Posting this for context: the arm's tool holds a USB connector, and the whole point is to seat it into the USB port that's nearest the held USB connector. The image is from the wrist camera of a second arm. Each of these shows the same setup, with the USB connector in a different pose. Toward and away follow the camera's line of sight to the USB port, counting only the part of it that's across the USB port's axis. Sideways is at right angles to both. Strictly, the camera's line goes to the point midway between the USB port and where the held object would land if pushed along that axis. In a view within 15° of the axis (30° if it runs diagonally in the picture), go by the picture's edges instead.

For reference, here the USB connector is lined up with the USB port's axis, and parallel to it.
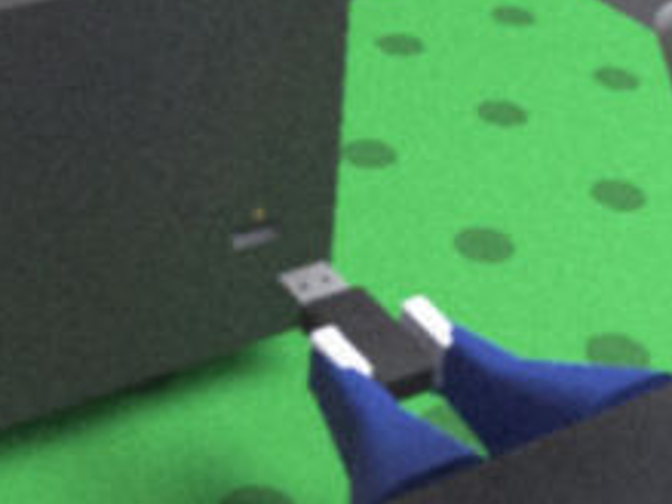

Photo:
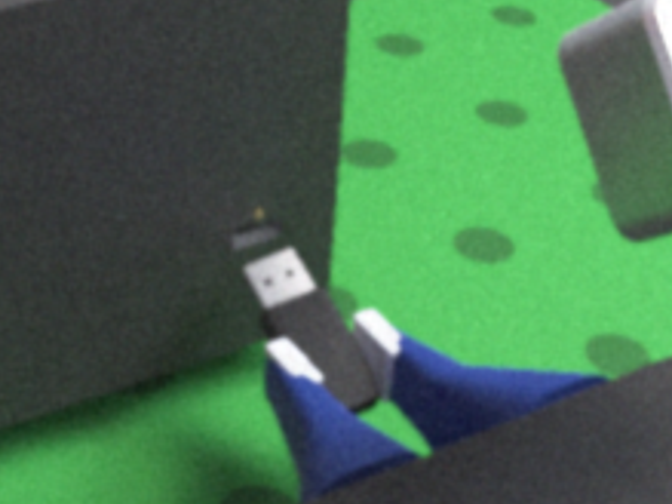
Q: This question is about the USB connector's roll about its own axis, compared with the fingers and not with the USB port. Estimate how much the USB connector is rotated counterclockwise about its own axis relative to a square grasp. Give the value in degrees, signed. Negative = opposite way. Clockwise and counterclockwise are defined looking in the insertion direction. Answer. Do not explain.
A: 11
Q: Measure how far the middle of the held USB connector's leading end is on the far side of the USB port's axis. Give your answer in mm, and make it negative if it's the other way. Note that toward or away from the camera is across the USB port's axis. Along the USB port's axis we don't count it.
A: 3
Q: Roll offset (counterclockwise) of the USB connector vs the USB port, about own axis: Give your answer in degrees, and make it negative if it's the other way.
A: 11

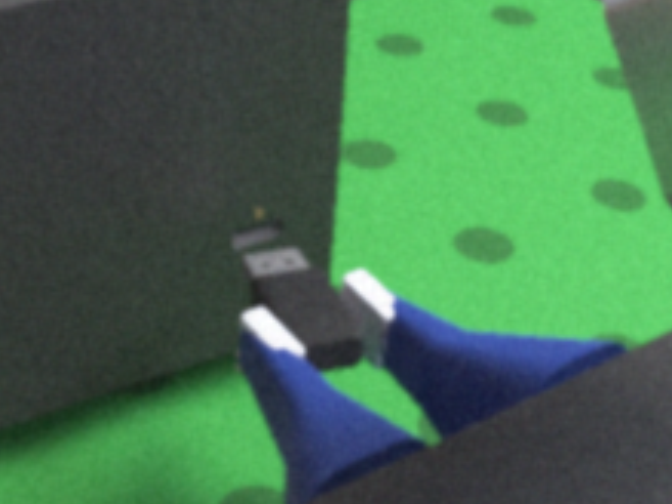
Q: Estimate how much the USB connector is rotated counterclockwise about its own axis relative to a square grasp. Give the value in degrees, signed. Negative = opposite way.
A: -2
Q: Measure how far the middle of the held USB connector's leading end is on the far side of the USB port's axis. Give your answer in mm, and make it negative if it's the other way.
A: -4
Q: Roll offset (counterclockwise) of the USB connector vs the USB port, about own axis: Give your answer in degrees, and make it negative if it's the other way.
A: 0

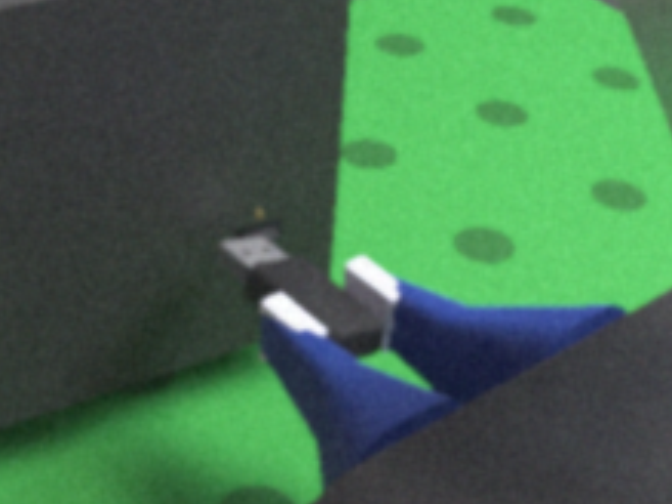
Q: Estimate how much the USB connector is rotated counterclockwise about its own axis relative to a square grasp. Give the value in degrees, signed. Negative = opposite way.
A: -15
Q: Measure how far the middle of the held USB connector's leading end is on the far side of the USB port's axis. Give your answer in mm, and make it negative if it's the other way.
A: -7
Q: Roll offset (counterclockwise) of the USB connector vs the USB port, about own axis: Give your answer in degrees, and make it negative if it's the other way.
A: -15

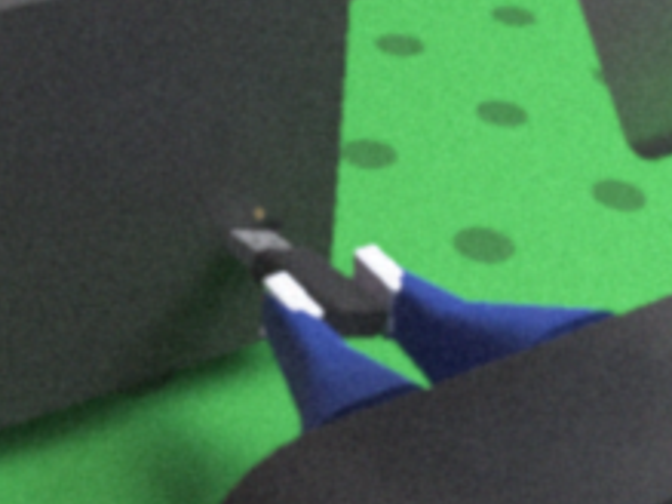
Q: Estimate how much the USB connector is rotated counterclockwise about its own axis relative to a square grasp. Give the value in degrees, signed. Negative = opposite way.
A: -21
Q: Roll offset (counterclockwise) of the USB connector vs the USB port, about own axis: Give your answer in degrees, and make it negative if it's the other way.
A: -22
